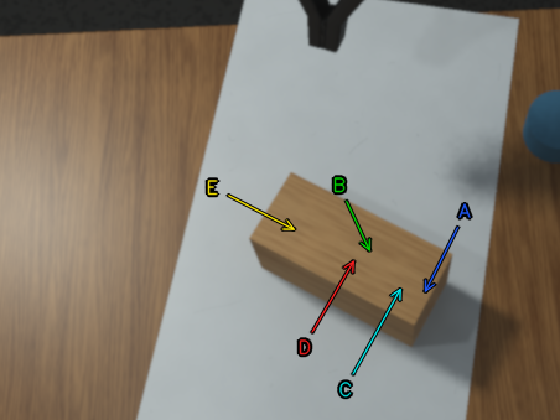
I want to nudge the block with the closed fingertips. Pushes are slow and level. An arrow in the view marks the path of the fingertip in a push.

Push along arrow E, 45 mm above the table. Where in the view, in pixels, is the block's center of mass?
[352, 261]

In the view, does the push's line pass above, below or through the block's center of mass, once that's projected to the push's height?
Through it

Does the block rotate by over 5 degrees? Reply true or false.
false
